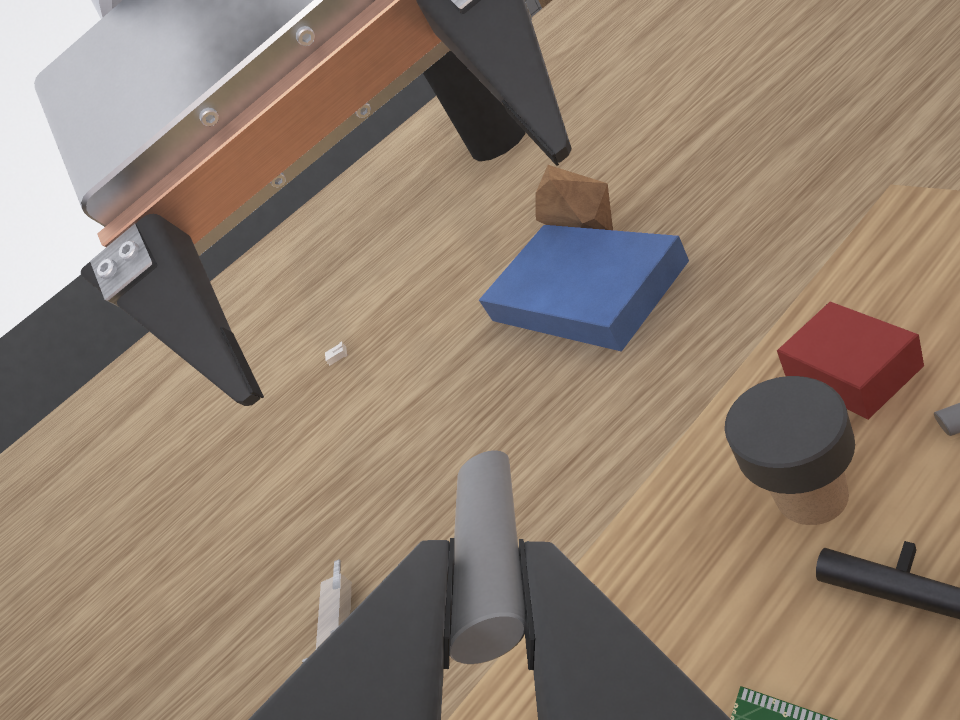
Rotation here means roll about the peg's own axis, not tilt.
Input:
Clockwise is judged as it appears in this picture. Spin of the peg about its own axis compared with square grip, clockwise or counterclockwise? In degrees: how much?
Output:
counterclockwise, 32°

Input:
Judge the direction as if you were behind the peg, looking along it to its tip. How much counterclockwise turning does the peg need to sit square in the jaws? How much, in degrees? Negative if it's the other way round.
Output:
-32
